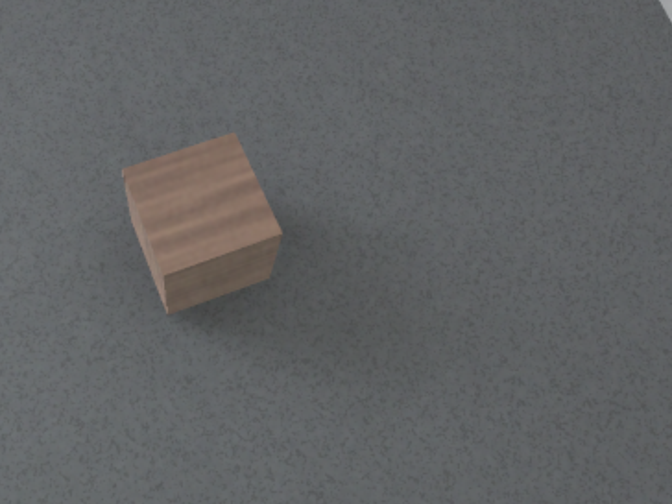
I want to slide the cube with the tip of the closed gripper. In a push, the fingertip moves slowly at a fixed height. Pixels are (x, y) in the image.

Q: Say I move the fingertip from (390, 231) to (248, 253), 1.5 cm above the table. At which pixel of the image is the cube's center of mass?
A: (199, 226)

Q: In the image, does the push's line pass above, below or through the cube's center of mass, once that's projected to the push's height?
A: Below it

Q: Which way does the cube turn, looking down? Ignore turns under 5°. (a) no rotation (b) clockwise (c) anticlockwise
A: b
